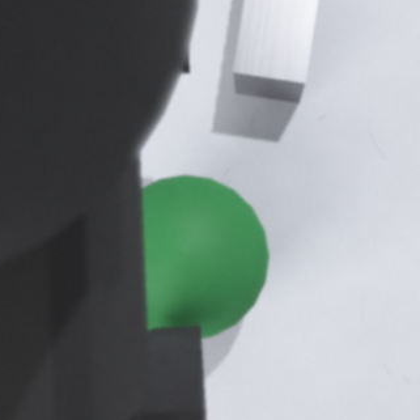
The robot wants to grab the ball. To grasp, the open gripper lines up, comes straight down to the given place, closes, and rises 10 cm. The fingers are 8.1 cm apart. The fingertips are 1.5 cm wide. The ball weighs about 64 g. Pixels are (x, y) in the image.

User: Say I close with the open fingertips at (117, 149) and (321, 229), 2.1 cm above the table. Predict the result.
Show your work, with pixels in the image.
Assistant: Way in: clear.
The fingers overlap it by 2.9 cm from their tips.
They meet a corner or a slope.
That's too steep for friction to hold.
Answer: It slips out as the fingers close.
